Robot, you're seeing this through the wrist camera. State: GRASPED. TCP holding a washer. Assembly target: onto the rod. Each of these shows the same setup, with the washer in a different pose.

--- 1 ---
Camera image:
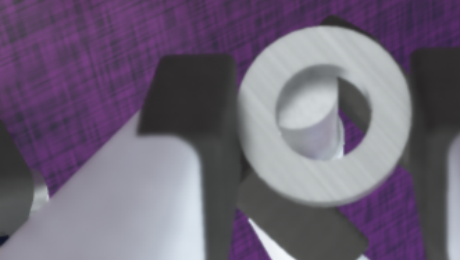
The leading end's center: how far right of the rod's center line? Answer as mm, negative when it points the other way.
4
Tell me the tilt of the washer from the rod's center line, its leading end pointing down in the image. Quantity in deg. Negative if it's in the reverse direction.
0
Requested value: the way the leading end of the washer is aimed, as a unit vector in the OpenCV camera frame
[-0.01, 0.34, 0.94]

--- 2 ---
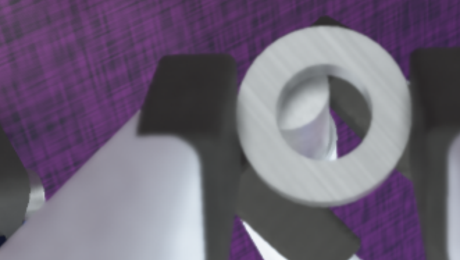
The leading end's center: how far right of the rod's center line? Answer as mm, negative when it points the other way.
5
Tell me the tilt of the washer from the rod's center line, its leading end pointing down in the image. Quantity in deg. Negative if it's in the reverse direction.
0
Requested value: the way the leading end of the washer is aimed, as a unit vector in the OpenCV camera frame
[-0.04, 0.34, 0.94]

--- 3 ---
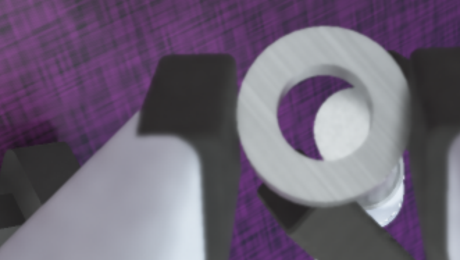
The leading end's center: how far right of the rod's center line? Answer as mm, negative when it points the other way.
-4
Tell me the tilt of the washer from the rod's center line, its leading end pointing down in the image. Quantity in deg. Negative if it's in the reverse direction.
0
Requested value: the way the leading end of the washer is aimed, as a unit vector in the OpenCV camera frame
[-0.08, 0.34, 0.94]

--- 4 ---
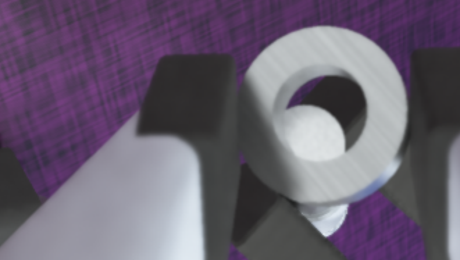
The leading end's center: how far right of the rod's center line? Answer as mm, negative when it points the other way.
3
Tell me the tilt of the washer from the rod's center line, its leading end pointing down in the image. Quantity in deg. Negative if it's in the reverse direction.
0
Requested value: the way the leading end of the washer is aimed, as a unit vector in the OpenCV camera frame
[0.14, 0.33, 0.93]

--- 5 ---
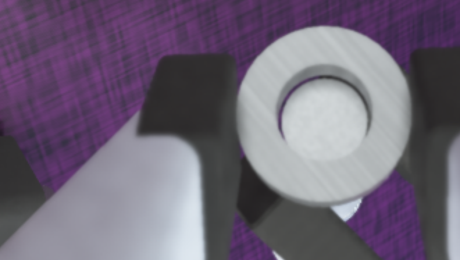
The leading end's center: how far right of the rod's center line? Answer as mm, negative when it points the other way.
0
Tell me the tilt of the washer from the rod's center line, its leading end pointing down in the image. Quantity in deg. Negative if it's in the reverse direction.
0
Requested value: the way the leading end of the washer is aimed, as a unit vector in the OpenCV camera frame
[-0.04, 0.34, 0.94]

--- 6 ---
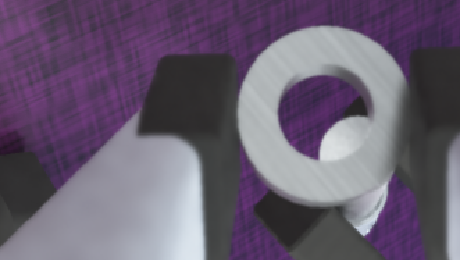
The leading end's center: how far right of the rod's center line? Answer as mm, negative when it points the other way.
-5
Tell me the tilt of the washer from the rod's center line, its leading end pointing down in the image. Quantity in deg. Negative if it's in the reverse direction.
0
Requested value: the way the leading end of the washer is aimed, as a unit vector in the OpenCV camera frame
[-0.11, 0.34, 0.93]

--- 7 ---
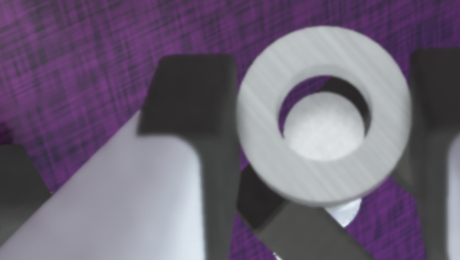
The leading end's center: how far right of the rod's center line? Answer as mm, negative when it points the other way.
0
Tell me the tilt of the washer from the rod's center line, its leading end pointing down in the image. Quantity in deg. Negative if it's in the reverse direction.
0
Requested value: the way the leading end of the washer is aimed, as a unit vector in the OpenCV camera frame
[-0.04, 0.34, 0.94]

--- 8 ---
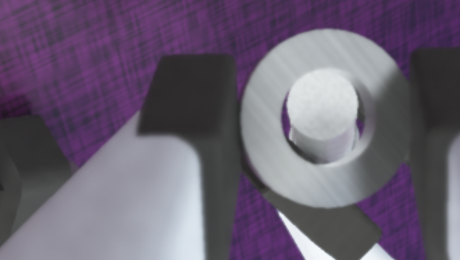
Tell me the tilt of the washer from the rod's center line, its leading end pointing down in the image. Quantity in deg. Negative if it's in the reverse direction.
-8
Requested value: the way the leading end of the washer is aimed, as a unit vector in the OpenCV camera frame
[-0.22, 0.18, 0.96]
